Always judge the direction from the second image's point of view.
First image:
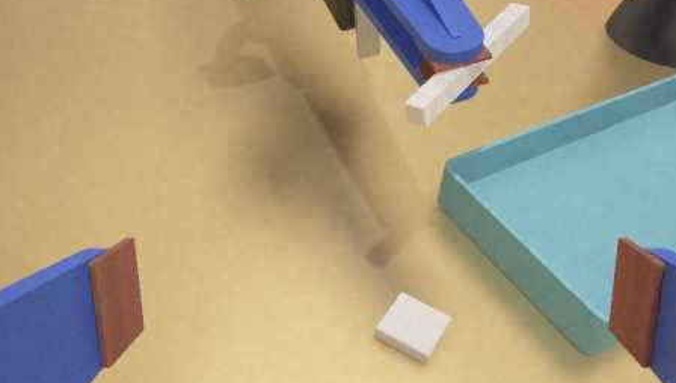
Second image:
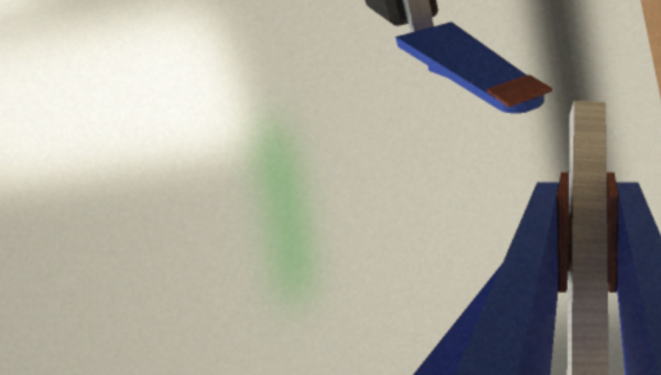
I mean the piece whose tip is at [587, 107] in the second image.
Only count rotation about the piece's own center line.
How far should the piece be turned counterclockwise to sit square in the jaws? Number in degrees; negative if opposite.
8
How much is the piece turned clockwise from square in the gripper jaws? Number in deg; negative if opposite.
8
